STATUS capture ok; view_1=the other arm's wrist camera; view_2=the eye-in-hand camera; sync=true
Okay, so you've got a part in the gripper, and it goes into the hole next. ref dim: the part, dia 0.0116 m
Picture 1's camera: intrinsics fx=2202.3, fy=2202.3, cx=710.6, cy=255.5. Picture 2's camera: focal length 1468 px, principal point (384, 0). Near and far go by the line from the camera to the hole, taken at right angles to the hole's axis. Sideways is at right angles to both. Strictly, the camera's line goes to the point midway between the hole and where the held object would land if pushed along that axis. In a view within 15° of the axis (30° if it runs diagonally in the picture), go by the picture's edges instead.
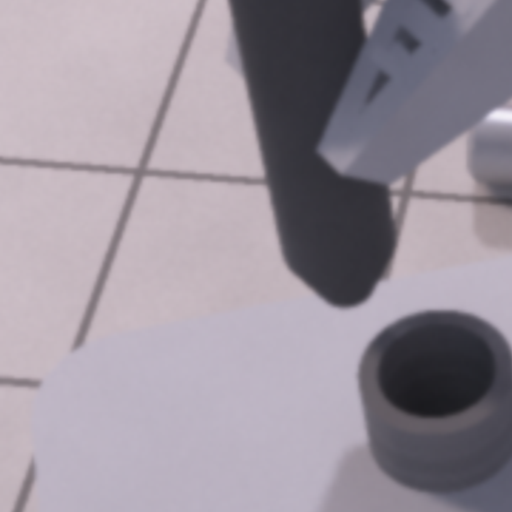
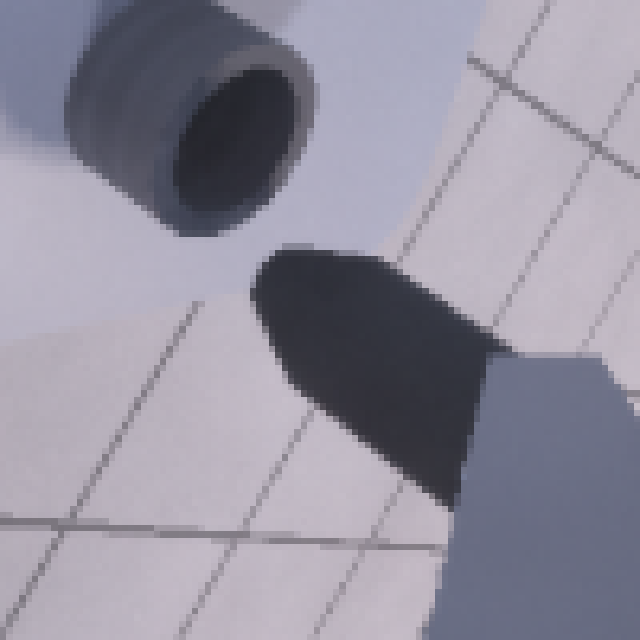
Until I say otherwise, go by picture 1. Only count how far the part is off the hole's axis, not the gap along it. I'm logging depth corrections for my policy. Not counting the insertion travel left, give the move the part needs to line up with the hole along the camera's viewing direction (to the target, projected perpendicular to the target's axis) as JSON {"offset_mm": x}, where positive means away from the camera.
{"offset_mm": -11}
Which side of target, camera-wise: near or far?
Far.
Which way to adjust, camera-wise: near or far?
Near.
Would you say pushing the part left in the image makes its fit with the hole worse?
Yes
